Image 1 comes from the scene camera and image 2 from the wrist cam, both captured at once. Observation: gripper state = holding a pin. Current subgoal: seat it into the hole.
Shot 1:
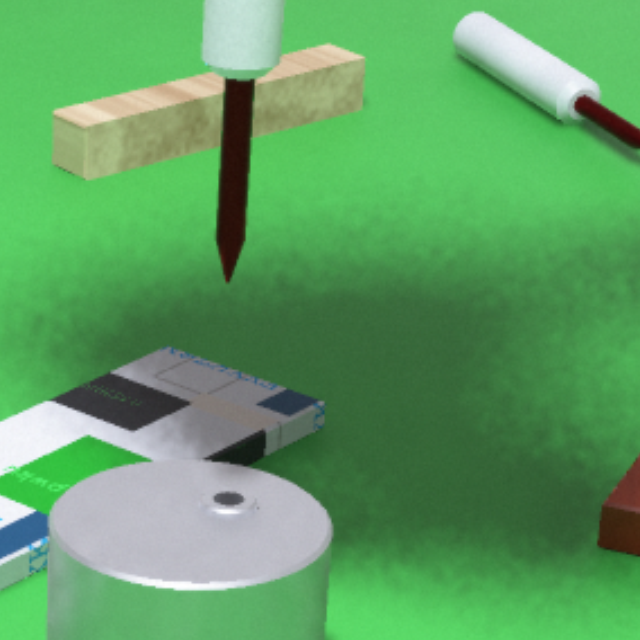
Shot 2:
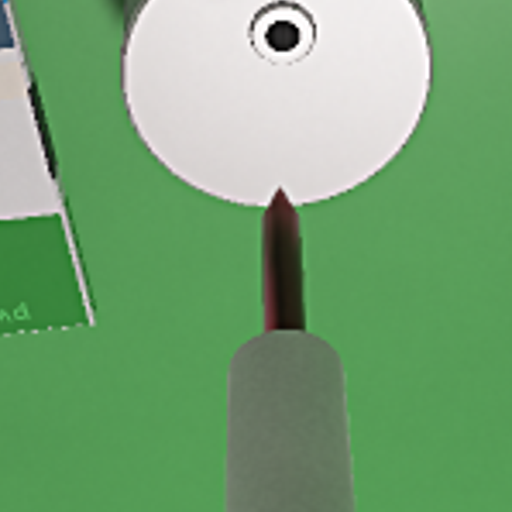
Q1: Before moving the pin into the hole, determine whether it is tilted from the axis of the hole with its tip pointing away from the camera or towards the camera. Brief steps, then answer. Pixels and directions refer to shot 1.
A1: Tip at [227, 282]
30 mm back along its center line: [239, 88]
If it were straight, that would be at [237, 91]
The difference has a component of 3.1 px away from the camera
At about 2.21 px/mm, that's 3.1 / 2.21 = 1.4 mm
Its tail end leans asin(1.4 / 30) = 3° that way, so its tip points towards the camera
=> Towards

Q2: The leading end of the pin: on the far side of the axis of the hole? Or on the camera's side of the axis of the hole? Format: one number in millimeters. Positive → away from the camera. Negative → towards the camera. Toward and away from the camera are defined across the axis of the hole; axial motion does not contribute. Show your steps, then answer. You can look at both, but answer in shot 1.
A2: Shot 1: tip at [227, 282], hole at [228, 498]
Shot 2: tip at [279, 190], hole at [283, 36]
Let g be the gap along the axis, d the offset away from shot 1's camera, and s the offset to the right in shot 1
s ≈ -1.8 mm
In shot 1 it looks 32.7 mm out along the axis: 0.9 g + 0.44 d = 32.7
In shot 2 it looks 17.5 mm out along the axis: 0.48 g - 0.68 d - 0.56 s = 17.5
Solving: g = 35.8 mm, d = 1.0 mm
=> 1.0
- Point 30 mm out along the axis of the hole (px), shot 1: [237, 321]
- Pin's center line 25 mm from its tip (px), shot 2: [284, 318]
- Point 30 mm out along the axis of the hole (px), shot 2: [294, 157]
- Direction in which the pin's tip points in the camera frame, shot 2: [-0.02, -0.63, 0.78]
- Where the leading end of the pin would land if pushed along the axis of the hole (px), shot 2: [268, 40]
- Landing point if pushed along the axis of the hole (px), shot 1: [217, 495]
